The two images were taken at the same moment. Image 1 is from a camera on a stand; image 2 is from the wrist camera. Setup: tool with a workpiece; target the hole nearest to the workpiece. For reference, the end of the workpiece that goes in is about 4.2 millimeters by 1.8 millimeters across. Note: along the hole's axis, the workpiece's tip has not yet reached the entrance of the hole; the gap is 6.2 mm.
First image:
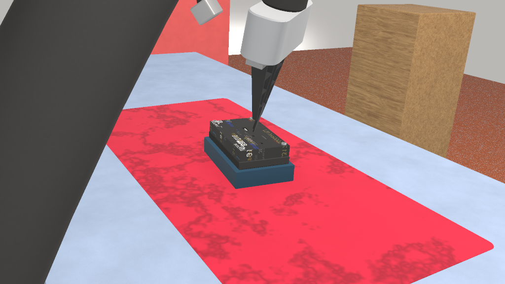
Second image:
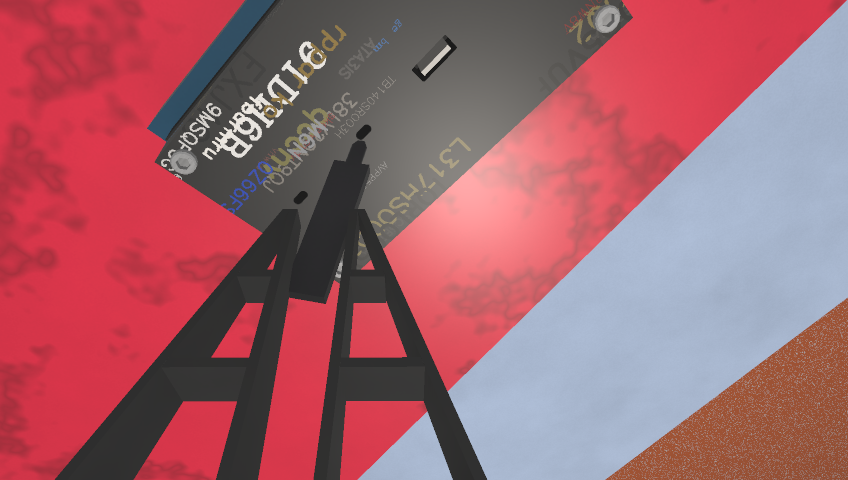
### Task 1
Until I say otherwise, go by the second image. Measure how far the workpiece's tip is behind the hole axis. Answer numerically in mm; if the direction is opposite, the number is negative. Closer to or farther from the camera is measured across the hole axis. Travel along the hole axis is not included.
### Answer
0.1
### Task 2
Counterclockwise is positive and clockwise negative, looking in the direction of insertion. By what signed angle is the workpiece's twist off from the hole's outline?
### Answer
-45°
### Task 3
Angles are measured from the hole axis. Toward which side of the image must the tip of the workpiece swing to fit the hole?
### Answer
Left
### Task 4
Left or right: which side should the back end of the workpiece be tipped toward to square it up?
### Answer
Right
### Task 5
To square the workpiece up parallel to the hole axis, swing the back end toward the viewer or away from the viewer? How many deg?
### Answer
Toward, 20°
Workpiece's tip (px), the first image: [253, 131]
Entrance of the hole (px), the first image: [253, 135]
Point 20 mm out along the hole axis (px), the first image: [254, 121]
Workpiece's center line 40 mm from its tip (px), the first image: [261, 109]
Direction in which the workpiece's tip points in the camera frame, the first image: [-0.24, 0.66, 0.71]
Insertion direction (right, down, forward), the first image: [-0.05, 0.93, 0.36]
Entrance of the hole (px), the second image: [363, 132]
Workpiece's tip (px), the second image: [361, 141]
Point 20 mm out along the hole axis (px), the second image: [368, 163]
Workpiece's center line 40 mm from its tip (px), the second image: [315, 266]
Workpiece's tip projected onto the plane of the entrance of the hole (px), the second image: [359, 132]
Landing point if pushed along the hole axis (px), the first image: [253, 136]
